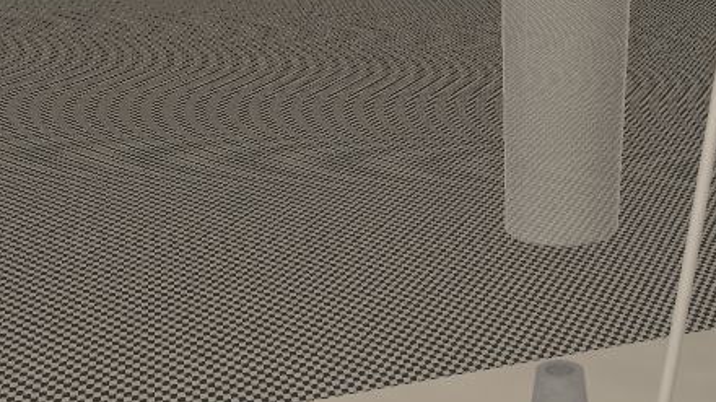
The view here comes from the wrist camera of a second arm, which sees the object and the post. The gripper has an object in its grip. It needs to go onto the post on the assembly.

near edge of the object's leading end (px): (560, 247)
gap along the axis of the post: 20 mm
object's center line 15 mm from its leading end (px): (563, 106)
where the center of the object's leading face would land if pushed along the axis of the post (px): (559, 369)
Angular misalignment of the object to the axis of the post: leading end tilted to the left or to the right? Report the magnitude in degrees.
0.5° left
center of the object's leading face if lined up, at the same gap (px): (561, 228)
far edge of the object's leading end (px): (561, 212)
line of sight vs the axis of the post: 65.7°
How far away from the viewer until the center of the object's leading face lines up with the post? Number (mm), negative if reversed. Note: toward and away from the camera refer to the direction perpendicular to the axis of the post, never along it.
0
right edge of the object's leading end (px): (617, 228)
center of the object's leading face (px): (561, 228)
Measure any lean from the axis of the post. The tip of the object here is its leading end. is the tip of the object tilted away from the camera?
yes
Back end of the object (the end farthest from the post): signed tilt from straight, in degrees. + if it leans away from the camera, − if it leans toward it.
-4.6°
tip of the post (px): (559, 369)
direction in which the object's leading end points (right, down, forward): [0.04, 0.89, 0.45]
